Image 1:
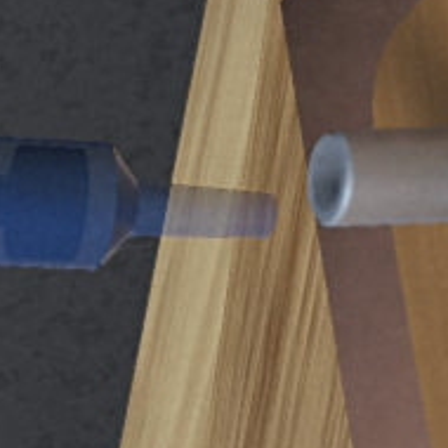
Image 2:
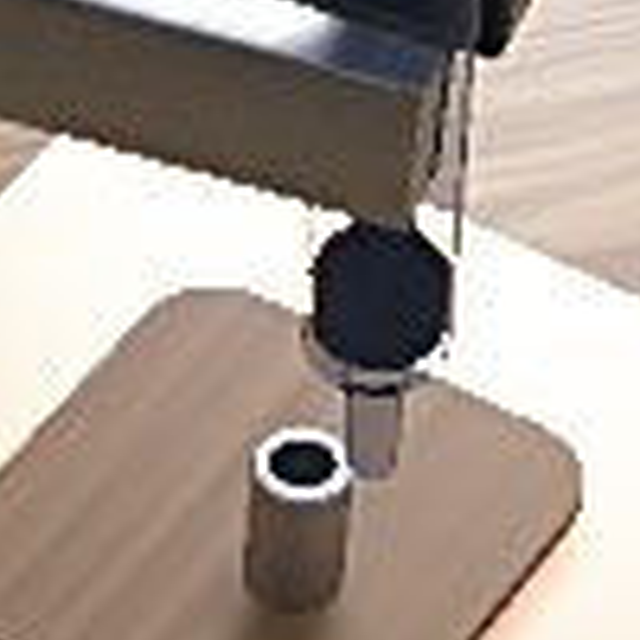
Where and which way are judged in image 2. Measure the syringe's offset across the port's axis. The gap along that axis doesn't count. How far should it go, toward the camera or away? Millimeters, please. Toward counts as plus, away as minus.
-2 mm
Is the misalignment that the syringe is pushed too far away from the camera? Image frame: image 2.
No
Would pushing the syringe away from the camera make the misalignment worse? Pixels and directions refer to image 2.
No
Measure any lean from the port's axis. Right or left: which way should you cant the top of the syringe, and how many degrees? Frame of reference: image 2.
Right, 2 degrees
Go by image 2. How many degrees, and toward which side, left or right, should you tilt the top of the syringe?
2 degrees, right
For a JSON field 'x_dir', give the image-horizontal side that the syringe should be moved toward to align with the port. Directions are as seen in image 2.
left
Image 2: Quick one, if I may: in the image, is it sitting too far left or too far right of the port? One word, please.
right
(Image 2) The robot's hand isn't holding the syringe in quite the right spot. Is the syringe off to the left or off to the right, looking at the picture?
It's off to the right.
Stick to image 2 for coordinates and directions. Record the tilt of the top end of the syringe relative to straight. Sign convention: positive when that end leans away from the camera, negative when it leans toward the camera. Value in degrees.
-6°
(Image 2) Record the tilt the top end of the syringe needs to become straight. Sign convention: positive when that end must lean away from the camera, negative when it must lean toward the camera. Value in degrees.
6°
